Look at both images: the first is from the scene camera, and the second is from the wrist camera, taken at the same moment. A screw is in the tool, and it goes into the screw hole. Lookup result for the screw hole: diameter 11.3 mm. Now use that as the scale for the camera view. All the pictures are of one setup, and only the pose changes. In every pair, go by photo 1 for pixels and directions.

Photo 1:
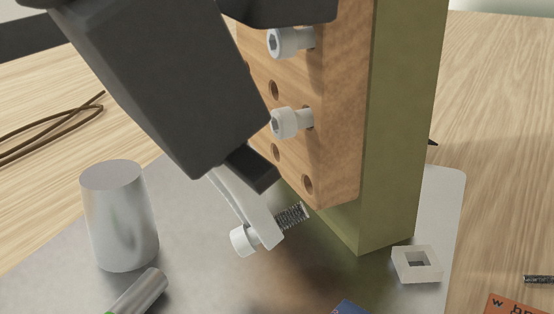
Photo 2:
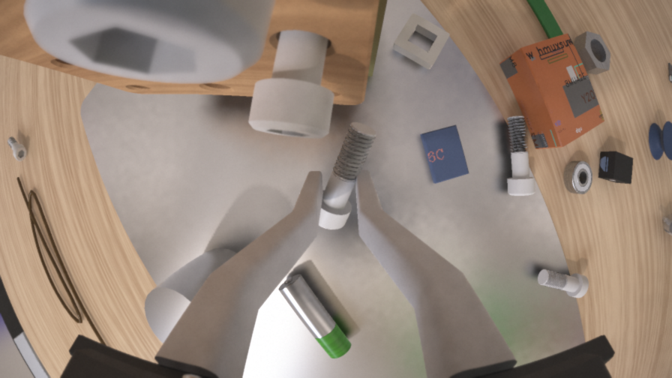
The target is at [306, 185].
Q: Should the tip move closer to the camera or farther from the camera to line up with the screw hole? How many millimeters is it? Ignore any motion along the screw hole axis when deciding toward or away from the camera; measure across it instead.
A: 9.9 mm farther

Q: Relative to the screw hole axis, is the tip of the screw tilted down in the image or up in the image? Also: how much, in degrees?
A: 10.9 degrees up
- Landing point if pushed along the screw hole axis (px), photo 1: [320, 204]

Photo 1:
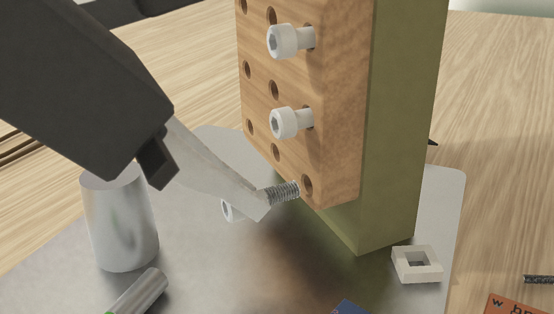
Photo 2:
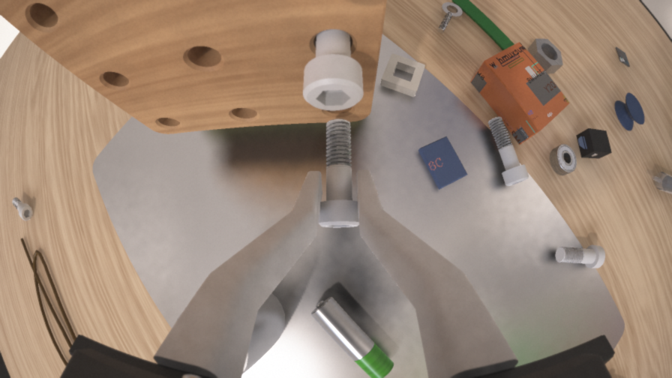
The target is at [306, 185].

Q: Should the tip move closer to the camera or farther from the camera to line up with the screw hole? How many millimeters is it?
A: 0.0 mm

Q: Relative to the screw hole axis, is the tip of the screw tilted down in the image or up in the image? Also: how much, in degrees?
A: 0.0 degrees
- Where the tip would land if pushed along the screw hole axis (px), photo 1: [306, 185]

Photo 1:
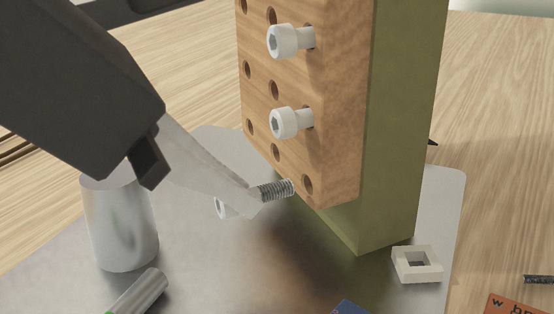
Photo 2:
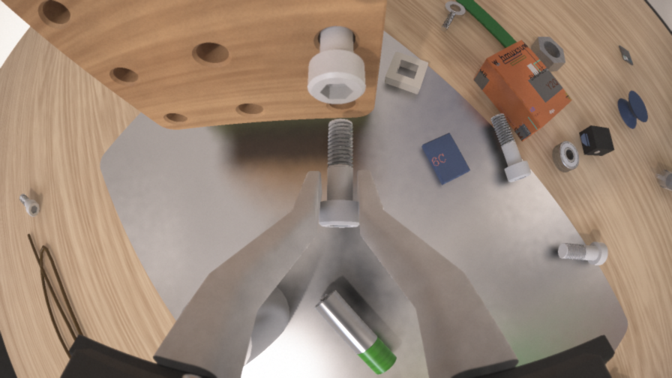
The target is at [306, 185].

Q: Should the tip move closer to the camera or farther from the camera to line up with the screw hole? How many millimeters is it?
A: 0.6 mm farther

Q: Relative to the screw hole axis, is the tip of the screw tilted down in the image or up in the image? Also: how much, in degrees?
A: 0.6 degrees down
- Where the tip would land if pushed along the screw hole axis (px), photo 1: [306, 182]

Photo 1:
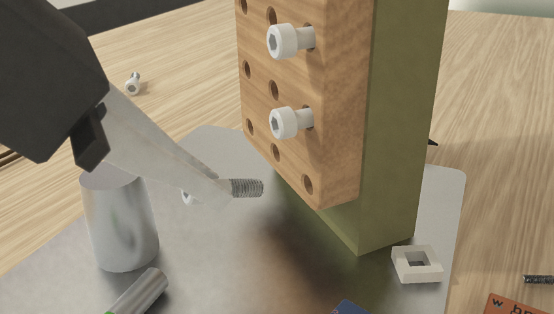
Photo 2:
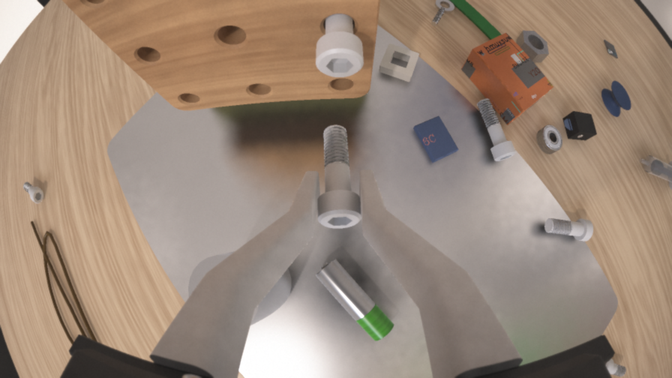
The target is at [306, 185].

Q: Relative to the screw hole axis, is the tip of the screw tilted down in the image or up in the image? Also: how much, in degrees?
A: 11.9 degrees down
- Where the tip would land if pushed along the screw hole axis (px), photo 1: [304, 175]

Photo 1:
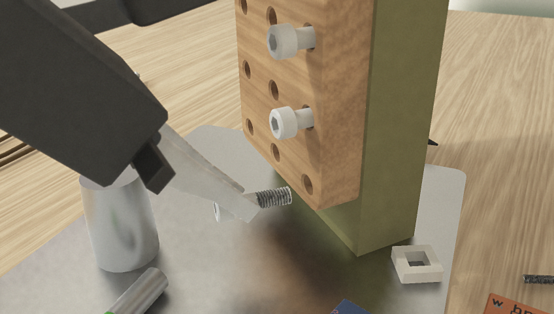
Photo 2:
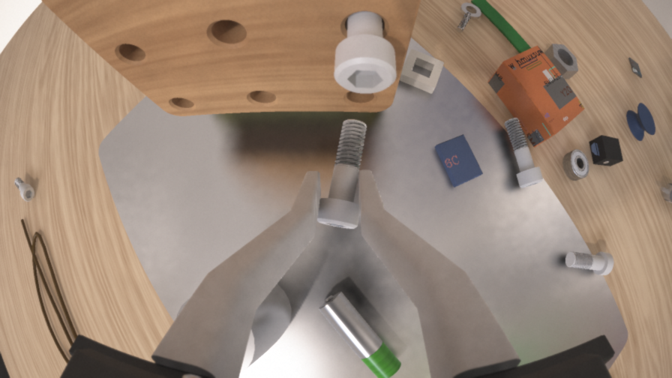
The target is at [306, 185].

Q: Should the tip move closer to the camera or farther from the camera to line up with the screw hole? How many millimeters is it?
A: 4.0 mm closer

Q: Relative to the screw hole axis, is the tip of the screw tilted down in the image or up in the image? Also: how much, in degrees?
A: 5.0 degrees down
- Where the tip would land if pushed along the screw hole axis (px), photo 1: [305, 190]

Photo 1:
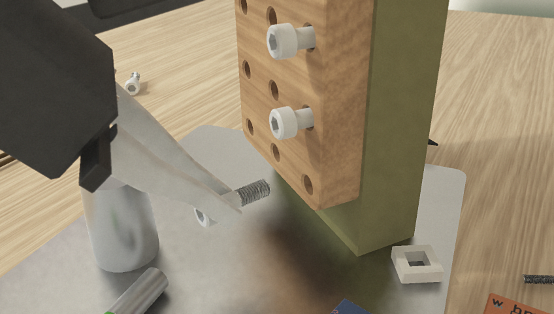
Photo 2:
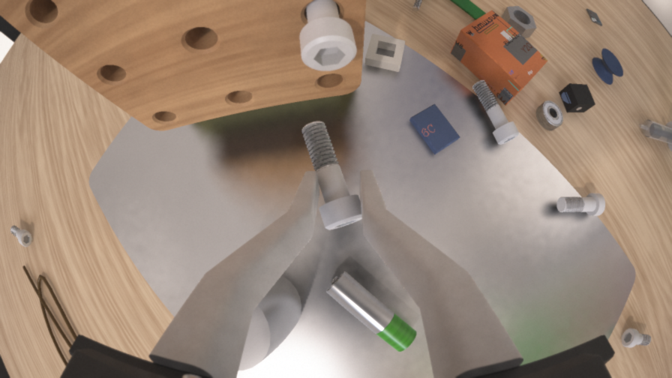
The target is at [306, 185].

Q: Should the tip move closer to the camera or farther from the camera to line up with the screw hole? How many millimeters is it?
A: 7.9 mm closer

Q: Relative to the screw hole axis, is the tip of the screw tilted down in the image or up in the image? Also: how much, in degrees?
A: 6.2 degrees up
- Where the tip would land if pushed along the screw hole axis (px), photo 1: [298, 178]
